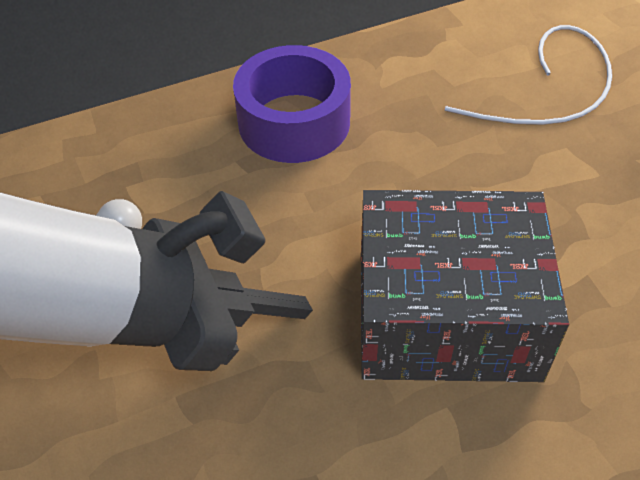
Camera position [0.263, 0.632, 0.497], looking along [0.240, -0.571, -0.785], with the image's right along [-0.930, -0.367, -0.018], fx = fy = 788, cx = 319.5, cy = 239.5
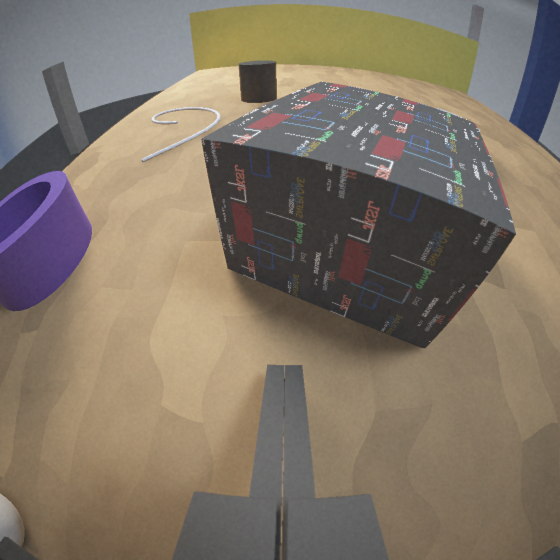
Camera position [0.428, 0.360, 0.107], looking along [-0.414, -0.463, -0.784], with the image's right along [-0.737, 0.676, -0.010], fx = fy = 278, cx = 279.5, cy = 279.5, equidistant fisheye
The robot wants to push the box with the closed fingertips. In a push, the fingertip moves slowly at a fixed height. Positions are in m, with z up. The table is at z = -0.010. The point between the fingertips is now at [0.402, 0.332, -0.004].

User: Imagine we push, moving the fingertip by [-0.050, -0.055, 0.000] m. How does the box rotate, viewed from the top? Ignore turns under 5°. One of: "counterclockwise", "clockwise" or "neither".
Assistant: clockwise

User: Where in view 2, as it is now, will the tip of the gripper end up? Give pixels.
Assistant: [282, 246]

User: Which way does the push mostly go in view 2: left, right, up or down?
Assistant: up

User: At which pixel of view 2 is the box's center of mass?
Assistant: [370, 180]

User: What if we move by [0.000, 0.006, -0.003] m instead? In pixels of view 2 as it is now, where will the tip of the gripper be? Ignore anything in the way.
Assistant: [294, 386]

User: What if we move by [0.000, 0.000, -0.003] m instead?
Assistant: [284, 375]

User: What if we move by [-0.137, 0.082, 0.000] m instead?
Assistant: [525, 299]
